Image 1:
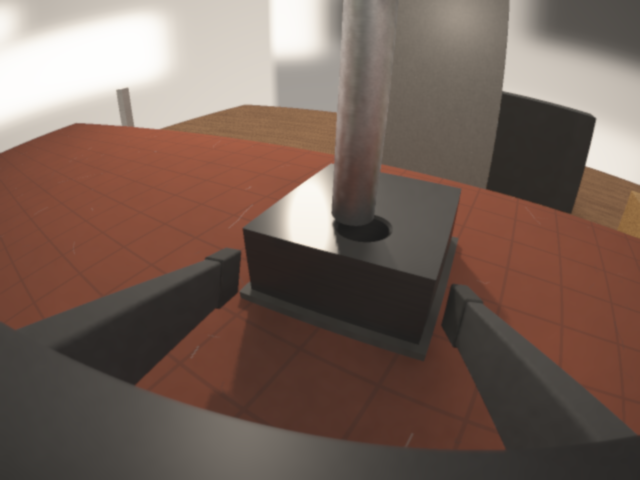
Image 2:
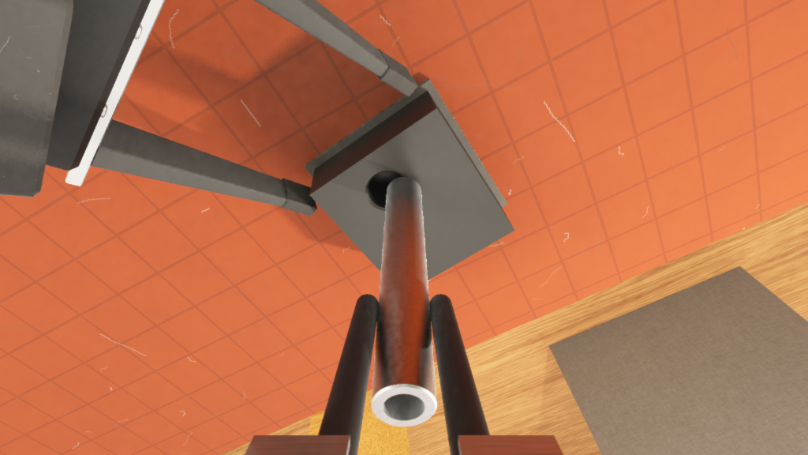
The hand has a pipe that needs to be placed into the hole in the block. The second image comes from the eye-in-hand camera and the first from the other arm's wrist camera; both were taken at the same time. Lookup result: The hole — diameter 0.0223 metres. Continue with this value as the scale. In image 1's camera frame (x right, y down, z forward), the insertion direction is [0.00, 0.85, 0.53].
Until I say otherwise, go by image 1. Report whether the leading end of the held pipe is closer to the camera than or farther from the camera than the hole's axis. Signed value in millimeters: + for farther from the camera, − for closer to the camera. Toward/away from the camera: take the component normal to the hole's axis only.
7

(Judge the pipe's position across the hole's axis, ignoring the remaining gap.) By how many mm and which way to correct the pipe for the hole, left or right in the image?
5 mm right

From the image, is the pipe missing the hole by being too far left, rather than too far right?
Yes

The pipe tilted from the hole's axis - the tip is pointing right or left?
left

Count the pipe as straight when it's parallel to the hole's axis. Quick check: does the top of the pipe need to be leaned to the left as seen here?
Yes.

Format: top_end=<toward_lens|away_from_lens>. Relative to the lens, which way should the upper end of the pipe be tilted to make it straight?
top_end=away_from_lens

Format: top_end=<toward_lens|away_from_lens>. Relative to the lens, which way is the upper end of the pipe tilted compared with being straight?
top_end=toward_lens
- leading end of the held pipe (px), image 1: (352, 213)
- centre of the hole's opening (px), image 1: (363, 226)
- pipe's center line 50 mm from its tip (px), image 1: (363, 100)
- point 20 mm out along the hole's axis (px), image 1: (366, 182)
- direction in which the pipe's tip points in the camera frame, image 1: [-0.04, 0.80, 0.60]
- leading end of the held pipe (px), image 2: (403, 192)
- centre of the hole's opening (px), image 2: (388, 191)
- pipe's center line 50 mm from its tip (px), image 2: (403, 243)
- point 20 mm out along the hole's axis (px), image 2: (390, 209)
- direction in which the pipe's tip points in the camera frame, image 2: [0.00, -0.53, 0.85]
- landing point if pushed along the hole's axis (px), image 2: (403, 190)
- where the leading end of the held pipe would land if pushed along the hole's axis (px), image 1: (352, 218)
